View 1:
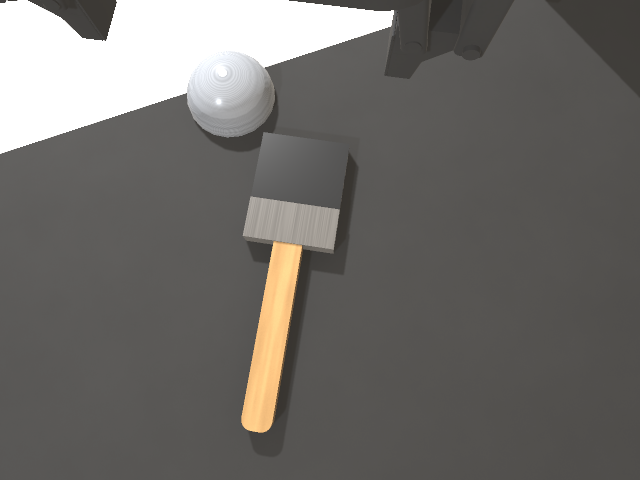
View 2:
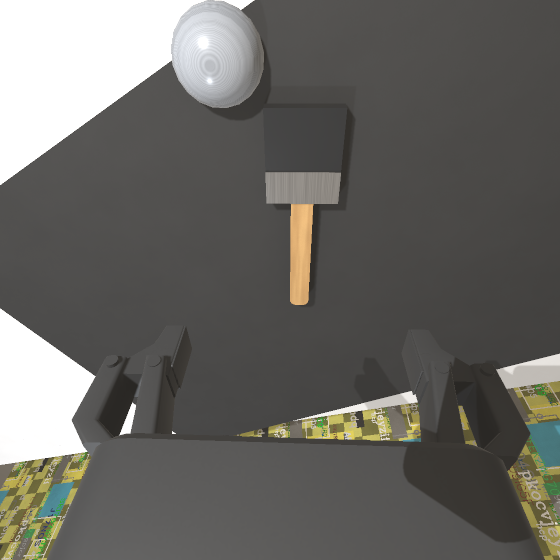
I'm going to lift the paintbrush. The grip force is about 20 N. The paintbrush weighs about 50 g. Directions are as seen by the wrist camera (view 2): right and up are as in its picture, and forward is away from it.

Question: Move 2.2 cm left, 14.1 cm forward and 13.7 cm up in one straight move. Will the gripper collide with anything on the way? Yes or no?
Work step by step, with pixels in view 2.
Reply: Path of the gripper's tip: [295, 339] to [260, 136]
Height above the table: 17.9 cm to -1.6 cm
After 16.9 cm, a finger hits the paintbrush at [322, 142].
Answer: Yes
